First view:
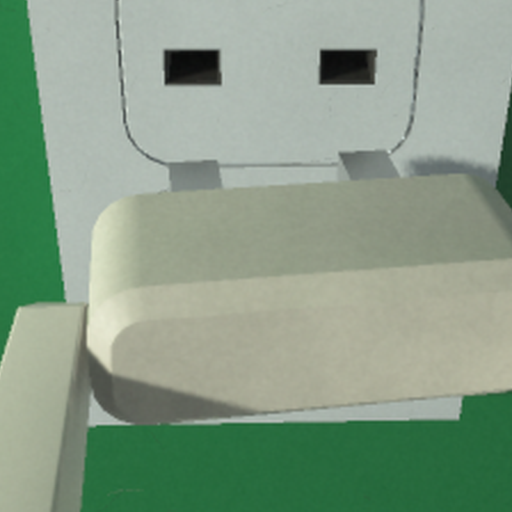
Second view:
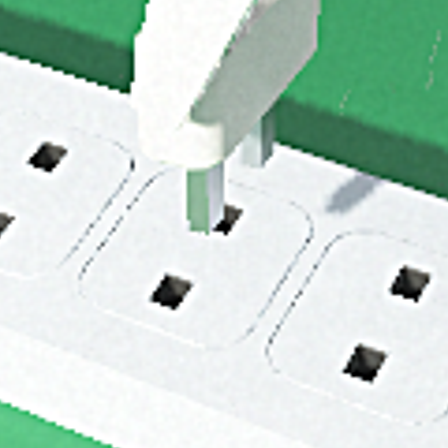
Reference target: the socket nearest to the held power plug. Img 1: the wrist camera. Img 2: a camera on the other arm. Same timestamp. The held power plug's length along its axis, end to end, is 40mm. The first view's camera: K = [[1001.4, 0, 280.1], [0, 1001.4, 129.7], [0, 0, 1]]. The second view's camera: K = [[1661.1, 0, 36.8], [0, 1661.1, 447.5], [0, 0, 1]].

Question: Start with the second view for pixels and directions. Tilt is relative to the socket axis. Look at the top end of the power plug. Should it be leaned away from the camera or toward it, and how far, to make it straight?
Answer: Toward the camera, 9 degrees
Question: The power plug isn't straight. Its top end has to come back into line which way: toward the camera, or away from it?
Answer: toward
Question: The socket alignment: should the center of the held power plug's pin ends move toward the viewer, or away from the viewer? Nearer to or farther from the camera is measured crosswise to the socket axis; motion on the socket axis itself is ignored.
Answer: away
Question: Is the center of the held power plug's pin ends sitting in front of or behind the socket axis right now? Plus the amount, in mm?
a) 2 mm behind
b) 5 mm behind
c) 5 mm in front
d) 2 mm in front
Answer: d
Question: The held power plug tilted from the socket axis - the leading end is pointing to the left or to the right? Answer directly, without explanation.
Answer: right
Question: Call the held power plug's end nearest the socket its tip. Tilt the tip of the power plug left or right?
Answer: Left
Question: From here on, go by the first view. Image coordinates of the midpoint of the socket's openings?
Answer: (270, 67)
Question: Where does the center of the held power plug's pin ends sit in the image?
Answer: (277, 168)
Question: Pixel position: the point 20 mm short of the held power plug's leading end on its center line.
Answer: (302, 246)
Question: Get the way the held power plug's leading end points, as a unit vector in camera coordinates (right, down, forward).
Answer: [-0.14, -0.40, 0.90]
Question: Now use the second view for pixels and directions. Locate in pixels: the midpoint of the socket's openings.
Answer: (197, 253)
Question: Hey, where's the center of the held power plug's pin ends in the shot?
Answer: (232, 192)
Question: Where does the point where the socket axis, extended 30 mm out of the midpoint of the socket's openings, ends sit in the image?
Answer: (206, 128)
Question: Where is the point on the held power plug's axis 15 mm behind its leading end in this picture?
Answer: (231, 118)
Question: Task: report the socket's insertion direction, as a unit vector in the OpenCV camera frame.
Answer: [0.02, 0.63, 0.78]
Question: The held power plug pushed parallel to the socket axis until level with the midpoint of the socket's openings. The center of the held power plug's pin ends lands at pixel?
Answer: (226, 261)
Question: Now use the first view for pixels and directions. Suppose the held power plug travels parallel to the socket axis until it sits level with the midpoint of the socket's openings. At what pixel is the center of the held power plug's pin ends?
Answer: (273, 101)
